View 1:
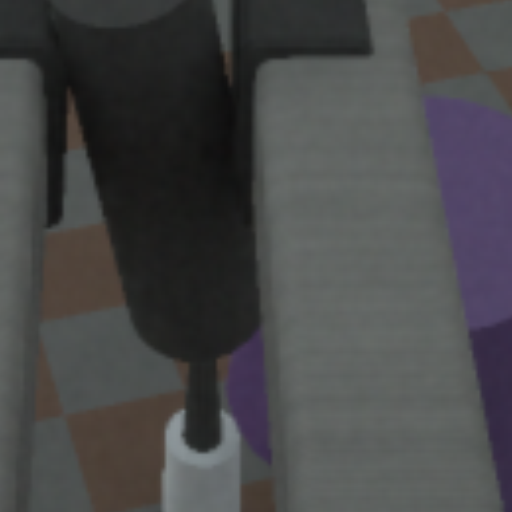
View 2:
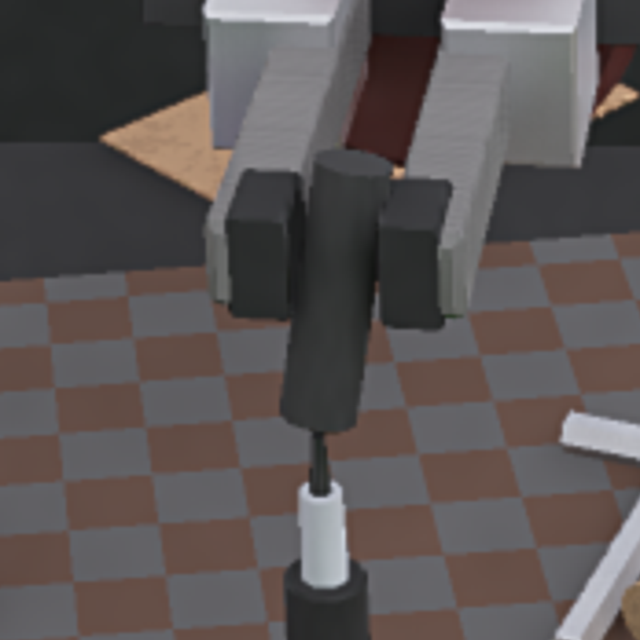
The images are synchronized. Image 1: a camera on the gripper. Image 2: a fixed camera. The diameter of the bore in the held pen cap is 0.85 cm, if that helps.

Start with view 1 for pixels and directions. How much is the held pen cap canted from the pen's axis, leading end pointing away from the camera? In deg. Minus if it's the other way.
11.6

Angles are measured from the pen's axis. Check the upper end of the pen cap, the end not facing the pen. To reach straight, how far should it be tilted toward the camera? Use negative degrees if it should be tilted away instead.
-11.6°

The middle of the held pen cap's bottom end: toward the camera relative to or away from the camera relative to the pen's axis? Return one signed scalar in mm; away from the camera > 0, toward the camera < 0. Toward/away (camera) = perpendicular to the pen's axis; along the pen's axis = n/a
1.4

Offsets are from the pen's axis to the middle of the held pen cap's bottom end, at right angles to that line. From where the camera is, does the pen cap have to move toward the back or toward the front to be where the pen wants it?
front

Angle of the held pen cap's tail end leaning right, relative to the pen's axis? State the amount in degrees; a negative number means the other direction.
-7.9

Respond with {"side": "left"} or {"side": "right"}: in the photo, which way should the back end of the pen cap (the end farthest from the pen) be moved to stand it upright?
{"side": "right"}
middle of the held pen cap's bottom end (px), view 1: (198, 299)
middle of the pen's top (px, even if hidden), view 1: (203, 348)
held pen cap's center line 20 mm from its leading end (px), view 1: (165, 154)
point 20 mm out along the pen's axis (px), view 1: (204, 167)
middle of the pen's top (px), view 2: (317, 435)
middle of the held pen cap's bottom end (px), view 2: (317, 417)
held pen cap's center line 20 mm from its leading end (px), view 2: (334, 298)
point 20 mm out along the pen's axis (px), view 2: (312, 325)
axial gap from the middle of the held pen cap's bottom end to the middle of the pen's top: 4.2 mm
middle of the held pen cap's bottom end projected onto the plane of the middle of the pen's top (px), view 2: (318, 440)
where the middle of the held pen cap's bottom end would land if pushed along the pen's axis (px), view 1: (198, 335)

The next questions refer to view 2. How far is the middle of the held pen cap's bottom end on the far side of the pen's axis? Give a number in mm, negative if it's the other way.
-1.5
